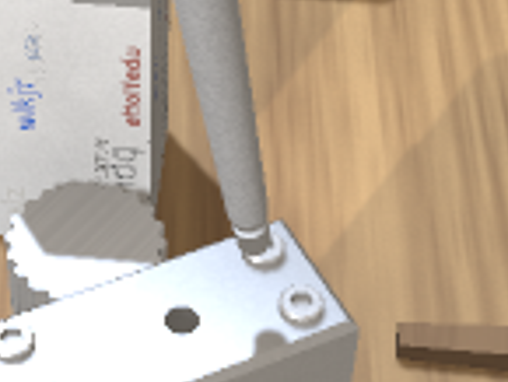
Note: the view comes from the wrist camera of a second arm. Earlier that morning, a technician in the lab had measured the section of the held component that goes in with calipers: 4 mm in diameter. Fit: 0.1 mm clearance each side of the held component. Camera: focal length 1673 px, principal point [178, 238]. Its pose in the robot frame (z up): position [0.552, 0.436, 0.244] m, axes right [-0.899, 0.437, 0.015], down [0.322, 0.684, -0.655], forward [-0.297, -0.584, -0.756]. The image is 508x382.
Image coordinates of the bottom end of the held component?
[255, 247]

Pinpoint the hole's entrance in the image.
[181, 320]

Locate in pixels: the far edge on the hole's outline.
[182, 306]

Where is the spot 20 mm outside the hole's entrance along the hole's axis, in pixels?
[185, 208]

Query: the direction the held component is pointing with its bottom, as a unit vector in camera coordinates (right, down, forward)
[0.15, 0.59, 0.79]

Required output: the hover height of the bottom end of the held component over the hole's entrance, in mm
12 mm

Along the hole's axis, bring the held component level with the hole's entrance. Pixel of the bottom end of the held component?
[250, 311]

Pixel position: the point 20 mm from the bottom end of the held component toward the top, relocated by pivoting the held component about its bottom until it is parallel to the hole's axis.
[264, 124]

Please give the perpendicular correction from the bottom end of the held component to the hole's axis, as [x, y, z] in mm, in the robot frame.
[8.0, -2.3, 0.0]

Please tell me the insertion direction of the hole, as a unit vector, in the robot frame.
[0.00, 0.00, -1.00]

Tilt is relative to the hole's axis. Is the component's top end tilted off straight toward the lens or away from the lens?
Toward the lens, 4 degrees.

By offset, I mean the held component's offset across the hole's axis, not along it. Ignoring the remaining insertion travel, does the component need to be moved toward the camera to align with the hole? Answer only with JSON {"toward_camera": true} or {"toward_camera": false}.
{"toward_camera": true}

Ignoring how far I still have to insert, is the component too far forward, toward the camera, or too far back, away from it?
It's too far back.

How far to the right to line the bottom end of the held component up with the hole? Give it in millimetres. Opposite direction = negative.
-8

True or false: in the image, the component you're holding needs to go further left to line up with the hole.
True

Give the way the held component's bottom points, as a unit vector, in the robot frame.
[-0.18, 0.01, -0.98]

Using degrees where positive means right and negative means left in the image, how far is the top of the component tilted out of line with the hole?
-9°

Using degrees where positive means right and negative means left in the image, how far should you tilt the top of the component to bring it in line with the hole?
9°

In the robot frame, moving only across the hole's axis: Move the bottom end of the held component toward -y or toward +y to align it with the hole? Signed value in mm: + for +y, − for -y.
-2

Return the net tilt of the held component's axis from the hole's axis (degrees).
10°

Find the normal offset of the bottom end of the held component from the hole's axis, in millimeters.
8 mm
